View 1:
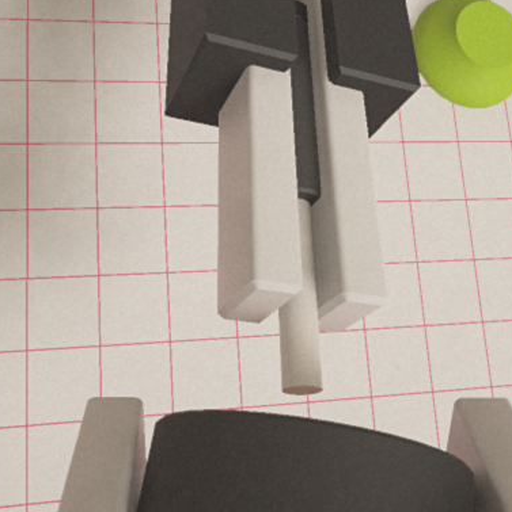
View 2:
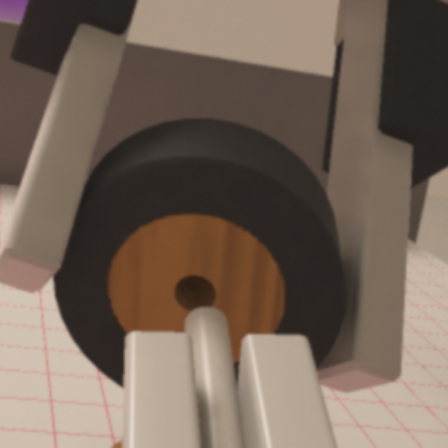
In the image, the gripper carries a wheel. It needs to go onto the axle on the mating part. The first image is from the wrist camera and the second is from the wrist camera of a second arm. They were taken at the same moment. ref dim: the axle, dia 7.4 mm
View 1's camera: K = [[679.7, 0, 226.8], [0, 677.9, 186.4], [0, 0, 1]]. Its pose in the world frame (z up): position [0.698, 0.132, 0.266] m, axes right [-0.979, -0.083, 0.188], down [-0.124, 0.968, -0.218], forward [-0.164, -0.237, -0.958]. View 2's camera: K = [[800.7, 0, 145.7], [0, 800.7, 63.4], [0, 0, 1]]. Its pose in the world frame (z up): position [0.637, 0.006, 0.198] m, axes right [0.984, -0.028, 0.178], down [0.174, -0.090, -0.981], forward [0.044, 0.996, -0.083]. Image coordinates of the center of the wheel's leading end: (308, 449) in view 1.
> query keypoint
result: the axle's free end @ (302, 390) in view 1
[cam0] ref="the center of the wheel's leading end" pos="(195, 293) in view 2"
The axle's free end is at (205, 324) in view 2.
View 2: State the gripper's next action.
Swing the wheel's rear end 8° left and 5° to the near side, pivoting on its leading end. Move the wheel 1.3 mm right and 1.0 mm to the near side. Then slide it straight on.
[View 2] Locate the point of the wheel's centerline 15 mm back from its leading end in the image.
(201, 250)
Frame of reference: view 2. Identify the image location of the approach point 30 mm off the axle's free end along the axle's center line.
(195, 226)
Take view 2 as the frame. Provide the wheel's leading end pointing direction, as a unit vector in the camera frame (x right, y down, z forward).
[-0.15, 0.30, -0.94]
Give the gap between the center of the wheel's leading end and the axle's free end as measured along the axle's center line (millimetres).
9.6 mm
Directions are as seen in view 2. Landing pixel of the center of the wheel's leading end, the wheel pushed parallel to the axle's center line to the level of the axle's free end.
(198, 329)
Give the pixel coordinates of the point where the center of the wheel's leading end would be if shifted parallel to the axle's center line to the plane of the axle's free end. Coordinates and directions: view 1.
(305, 392)
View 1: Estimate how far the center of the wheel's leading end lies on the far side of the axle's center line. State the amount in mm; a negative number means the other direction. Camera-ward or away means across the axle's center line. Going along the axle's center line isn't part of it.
+1.6
